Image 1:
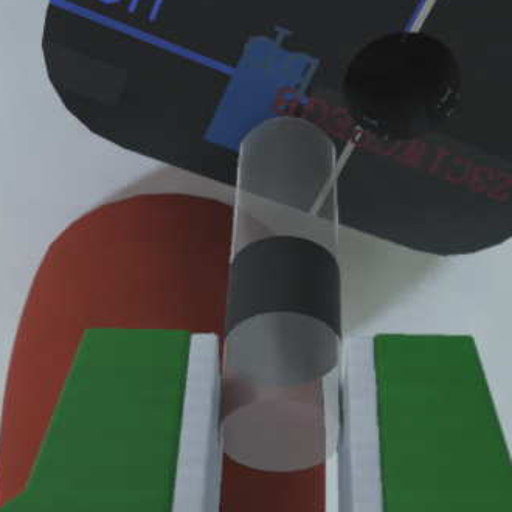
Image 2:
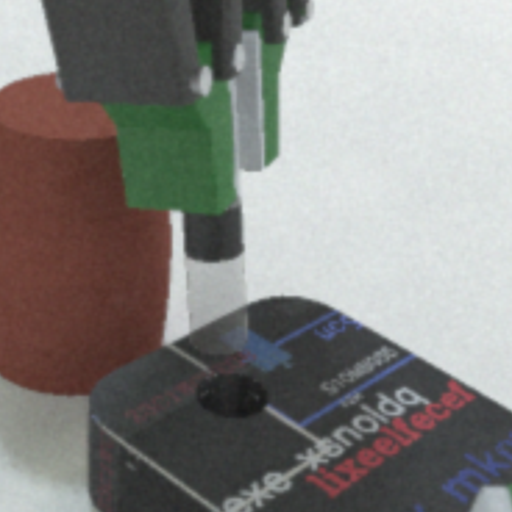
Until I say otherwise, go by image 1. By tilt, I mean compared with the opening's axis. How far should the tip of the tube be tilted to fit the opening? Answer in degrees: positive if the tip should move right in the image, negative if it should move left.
-7.0°
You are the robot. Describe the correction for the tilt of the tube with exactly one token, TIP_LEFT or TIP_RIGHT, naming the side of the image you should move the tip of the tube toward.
TIP_LEFT
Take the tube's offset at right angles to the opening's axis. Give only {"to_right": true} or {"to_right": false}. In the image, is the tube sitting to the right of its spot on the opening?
{"to_right": false}
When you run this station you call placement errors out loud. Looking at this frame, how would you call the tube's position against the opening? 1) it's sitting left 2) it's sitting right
1
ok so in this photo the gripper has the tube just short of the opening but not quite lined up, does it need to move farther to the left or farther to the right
farther to the right
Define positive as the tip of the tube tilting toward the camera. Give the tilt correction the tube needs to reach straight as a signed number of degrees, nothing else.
-7.9
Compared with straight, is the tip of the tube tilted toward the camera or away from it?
The tip is tilted 7.9° toward the camera.
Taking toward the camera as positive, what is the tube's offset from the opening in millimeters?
-4 mm
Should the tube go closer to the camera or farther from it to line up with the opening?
Closer
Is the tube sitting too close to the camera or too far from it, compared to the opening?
Too far
